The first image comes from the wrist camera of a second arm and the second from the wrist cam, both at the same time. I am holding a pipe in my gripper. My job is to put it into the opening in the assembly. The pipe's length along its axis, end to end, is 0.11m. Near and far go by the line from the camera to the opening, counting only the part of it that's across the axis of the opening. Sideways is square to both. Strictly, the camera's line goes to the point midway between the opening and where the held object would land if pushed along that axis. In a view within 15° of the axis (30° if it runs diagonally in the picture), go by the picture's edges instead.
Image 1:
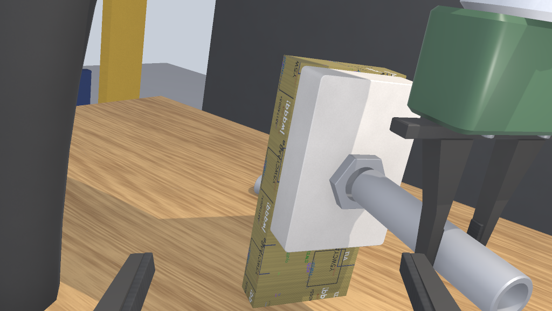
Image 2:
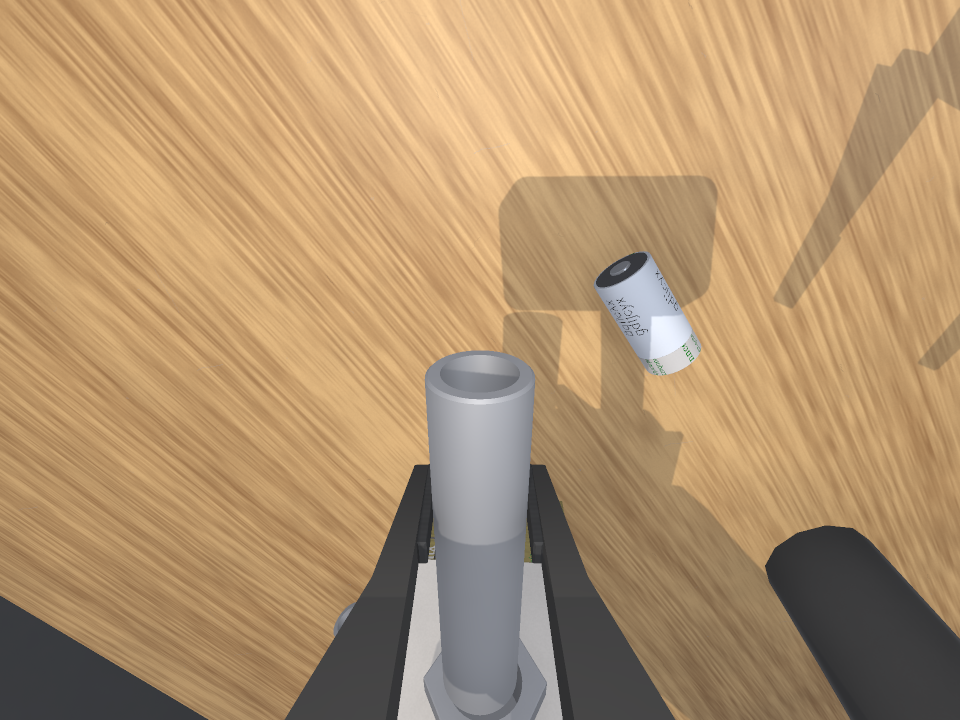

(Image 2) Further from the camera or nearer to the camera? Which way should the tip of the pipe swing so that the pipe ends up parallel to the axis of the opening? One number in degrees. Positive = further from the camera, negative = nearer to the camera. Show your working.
If it were straight, the pipe would be seen about 29° from end-on
It's seen about 29° from end-on
Its back end leans 29 - 29 = 0°
So: 0
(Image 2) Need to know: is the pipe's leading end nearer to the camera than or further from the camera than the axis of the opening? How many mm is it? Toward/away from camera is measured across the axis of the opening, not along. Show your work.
Image 2: tip at [480, 673], opening at [484, 679]
Image 1: tip at [367, 186], opening at [362, 184]
Let g be the gap along the axis, d the offset away from image 2's camera, and s the offset to the right in image 2
s ≈ -1.6 mm
In image 2 it looks 1.7 mm out along the axis: 0.48 g + 0.88 d + 0.01 s = 1.7
In image 1 it looks 3.6 mm out along the axis: 0.68 g + 0.39 d - 0.62 s = 3.6
Solving: g = 4.0 mm, d = -0.2 mm
So: nearer, 0.2 mm
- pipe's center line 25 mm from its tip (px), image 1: [391, 205]
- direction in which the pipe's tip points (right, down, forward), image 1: [-0.39, -0.37, 0.85]
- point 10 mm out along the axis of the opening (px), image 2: [485, 661]
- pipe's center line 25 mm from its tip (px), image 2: [480, 623]
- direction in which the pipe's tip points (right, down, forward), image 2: [0.00, 0.90, 0.44]
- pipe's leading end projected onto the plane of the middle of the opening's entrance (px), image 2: [480, 680]
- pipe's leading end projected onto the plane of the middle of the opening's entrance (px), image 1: [364, 184]
